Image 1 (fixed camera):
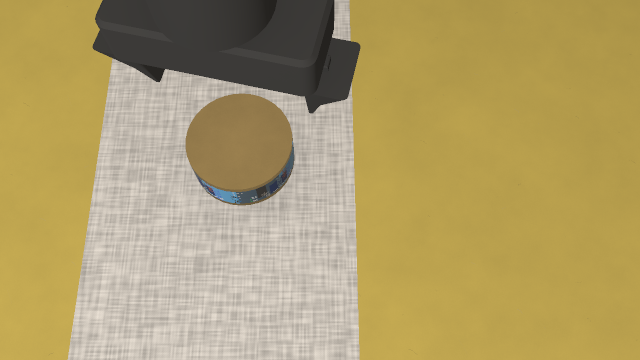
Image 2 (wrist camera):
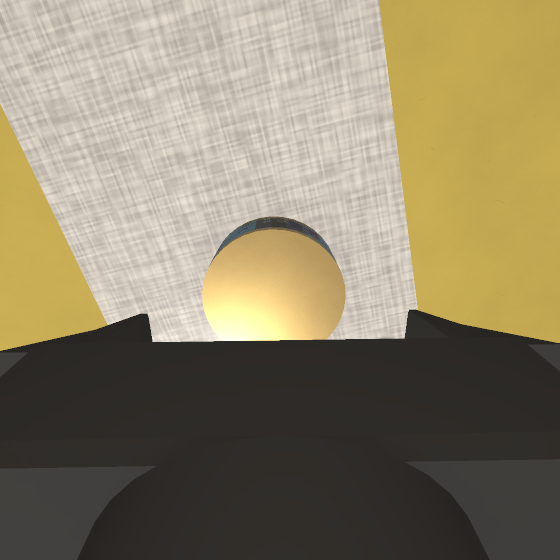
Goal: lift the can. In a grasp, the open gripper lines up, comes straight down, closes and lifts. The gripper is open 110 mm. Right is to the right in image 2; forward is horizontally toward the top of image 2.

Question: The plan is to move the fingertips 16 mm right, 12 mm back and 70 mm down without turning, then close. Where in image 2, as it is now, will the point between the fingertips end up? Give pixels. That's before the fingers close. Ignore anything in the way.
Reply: (303, 290)

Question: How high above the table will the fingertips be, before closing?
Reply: 24 mm

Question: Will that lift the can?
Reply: No

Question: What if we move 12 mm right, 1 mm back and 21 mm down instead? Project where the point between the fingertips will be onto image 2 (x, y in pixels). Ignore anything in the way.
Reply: (302, 309)

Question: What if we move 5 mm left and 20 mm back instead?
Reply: (268, 367)

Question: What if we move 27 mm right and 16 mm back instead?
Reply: (338, 360)

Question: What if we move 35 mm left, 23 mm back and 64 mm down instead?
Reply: (220, 309)
